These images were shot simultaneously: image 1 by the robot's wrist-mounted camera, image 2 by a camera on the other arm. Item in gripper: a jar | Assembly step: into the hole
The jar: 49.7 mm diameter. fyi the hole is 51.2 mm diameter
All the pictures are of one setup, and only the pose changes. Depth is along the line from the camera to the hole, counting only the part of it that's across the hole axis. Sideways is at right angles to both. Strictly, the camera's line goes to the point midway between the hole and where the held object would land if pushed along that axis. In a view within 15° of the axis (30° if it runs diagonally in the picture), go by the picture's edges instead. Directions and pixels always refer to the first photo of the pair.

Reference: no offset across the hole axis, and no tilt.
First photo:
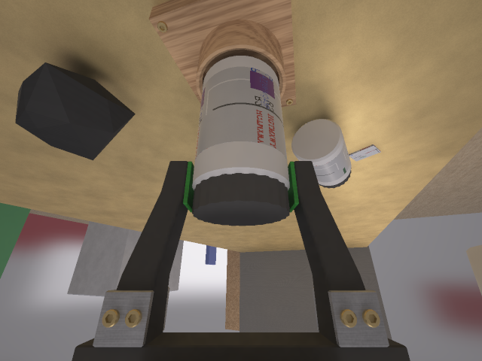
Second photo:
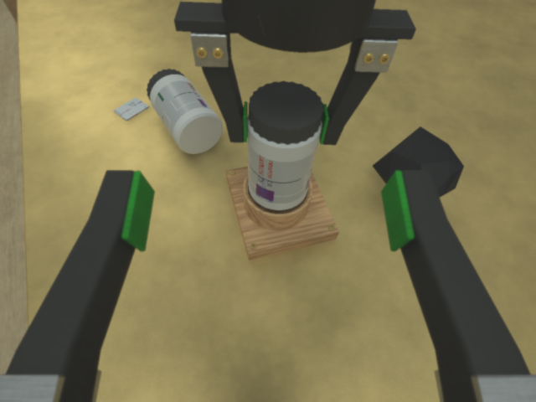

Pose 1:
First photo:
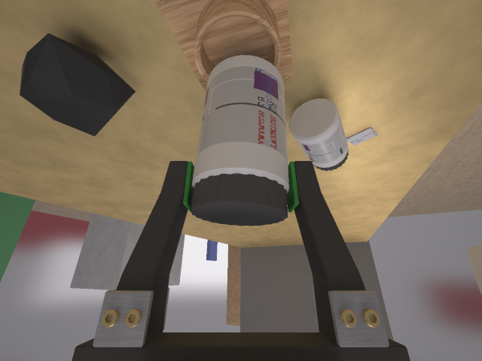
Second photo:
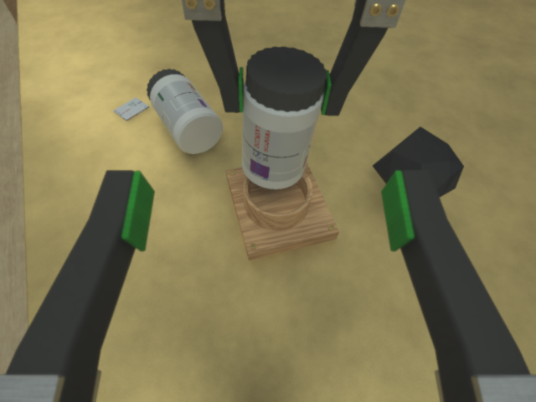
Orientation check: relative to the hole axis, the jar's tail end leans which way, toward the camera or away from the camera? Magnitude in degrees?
0°

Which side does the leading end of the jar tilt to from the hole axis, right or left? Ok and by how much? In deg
3° right

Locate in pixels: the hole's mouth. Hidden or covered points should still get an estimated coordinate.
x=237, y=60

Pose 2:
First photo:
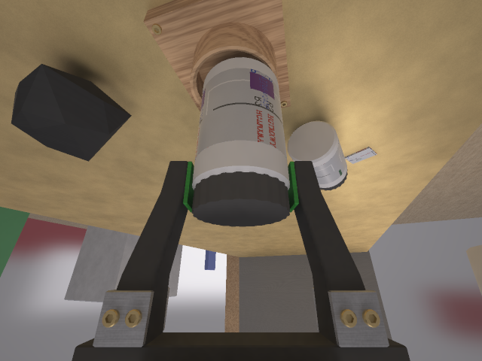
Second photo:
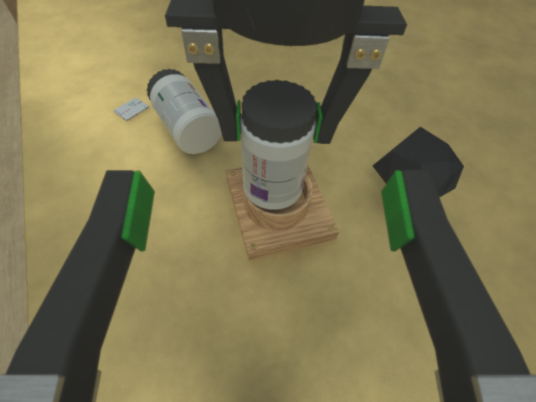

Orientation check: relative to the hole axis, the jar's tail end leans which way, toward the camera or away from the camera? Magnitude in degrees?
0°

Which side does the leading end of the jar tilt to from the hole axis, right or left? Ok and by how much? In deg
0°

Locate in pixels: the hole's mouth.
x=234, y=90

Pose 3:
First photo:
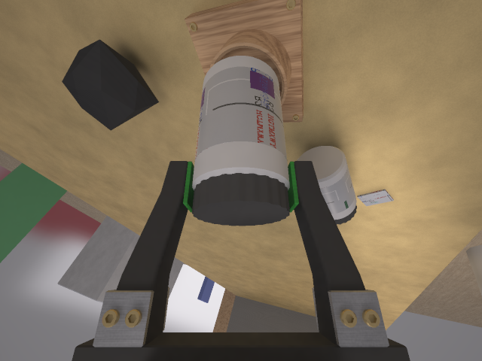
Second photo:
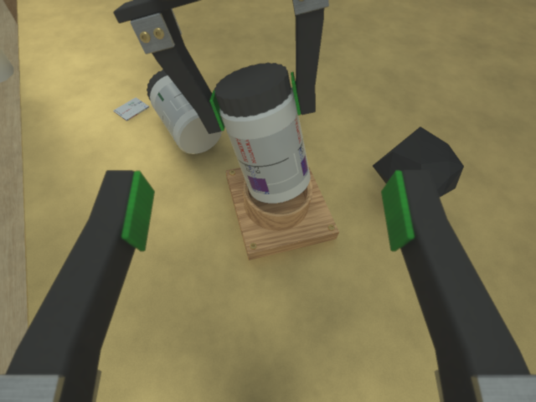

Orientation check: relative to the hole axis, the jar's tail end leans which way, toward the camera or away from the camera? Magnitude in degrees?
5° away

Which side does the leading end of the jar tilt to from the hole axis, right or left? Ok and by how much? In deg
19° left

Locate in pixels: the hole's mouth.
x=246, y=87

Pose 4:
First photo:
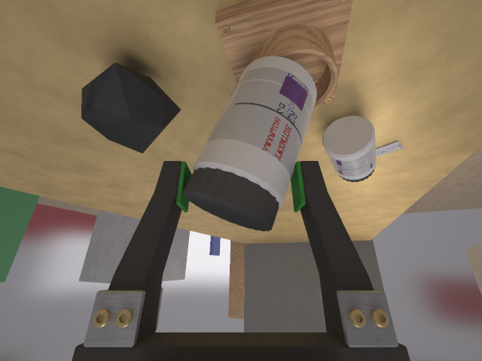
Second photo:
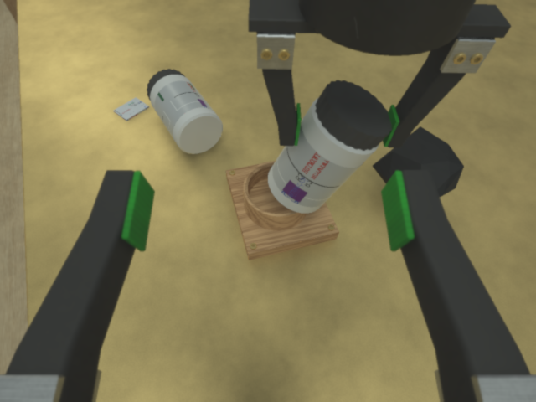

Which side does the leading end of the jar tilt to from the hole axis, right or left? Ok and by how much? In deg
20° right

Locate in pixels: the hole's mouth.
x=292, y=89
